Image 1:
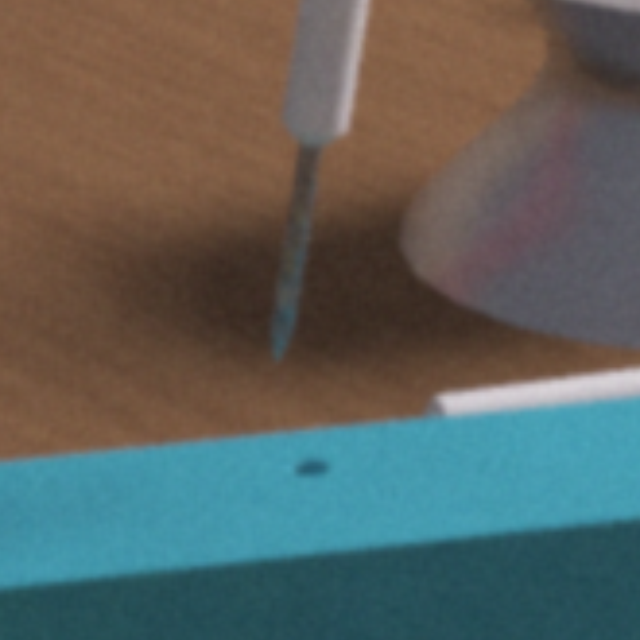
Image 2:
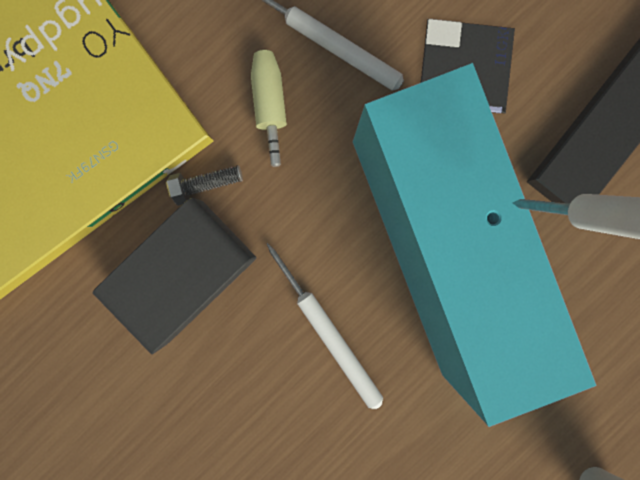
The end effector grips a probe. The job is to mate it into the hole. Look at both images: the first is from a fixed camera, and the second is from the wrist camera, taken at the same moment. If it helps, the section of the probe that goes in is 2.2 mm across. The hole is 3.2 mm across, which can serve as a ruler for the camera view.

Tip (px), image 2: (513, 202)
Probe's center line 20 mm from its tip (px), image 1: (308, 158)
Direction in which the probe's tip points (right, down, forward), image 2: [-0.11, -0.15, 0.98]
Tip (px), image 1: (276, 360)
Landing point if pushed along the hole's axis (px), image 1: (277, 465)
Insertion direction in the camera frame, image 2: [0.00, 0.00, 1.00]
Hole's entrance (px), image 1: (308, 467)
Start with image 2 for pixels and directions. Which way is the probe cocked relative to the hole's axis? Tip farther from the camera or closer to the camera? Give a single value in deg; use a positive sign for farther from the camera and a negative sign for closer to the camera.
-5
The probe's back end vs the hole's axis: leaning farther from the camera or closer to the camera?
Farther
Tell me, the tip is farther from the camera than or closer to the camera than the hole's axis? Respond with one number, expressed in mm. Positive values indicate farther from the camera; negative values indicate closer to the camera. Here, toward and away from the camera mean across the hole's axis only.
0.6
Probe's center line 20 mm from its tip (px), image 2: (572, 209)
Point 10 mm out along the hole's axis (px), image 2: (511, 215)
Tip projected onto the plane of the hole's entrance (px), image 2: (494, 206)
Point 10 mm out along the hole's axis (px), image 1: (307, 369)
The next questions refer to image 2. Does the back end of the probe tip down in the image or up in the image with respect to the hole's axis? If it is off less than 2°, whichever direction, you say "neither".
Down
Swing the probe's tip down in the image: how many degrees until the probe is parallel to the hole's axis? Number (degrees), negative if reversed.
10
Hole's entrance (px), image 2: (493, 218)
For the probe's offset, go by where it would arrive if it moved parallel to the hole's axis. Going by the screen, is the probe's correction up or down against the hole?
The correction is down on the screen.
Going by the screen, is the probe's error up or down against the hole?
The error is up on the screen.
